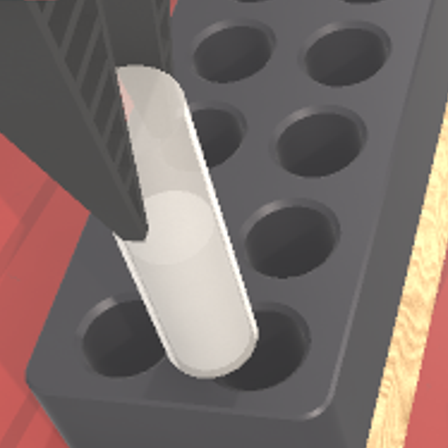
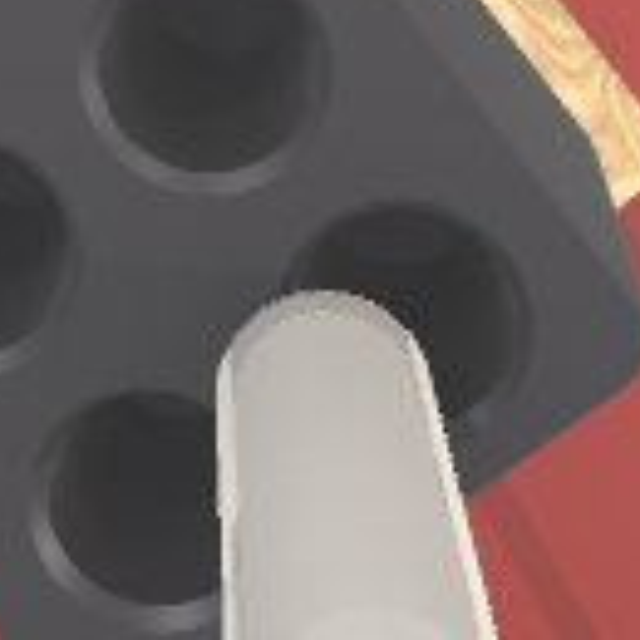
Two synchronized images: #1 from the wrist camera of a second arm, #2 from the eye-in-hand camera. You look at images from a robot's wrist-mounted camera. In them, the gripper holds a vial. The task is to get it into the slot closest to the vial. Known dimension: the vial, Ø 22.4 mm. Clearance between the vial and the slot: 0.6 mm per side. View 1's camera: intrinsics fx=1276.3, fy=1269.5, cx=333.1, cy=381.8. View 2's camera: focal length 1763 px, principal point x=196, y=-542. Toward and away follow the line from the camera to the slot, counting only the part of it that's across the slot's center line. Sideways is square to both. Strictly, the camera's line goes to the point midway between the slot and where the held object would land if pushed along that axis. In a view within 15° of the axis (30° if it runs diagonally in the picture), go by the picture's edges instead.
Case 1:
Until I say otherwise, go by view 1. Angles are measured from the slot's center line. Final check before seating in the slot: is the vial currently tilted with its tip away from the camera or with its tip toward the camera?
It is tilted with its tip 6° away from the camera.
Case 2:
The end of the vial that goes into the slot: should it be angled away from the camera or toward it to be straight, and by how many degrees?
Toward the camera, 6°
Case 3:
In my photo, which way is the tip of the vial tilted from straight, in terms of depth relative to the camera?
Away from the camera
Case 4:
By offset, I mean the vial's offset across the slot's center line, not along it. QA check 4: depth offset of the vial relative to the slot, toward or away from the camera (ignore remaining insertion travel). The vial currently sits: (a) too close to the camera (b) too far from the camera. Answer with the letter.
b
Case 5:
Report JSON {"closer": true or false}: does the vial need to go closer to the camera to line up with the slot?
{"closer": true}
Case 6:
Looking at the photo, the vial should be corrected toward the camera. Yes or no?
Yes
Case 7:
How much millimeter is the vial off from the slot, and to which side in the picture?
9.1 mm to the left
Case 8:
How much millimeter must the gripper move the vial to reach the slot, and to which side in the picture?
9.1 mm to the right
